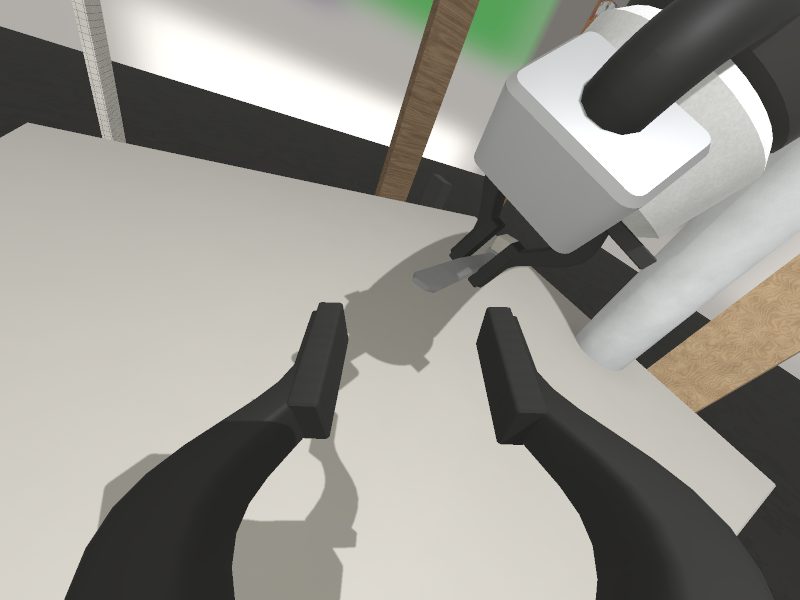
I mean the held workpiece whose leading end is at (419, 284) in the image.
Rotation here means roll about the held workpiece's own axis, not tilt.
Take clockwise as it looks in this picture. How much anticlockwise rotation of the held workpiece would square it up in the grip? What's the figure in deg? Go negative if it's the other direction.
-18.5
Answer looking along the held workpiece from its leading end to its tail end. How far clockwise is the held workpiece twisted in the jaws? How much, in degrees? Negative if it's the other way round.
-18.5
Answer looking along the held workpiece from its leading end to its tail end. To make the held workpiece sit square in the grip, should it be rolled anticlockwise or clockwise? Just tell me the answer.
Clockwise
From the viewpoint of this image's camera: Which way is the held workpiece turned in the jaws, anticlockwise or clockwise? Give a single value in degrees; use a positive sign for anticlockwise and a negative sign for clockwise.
+18.5
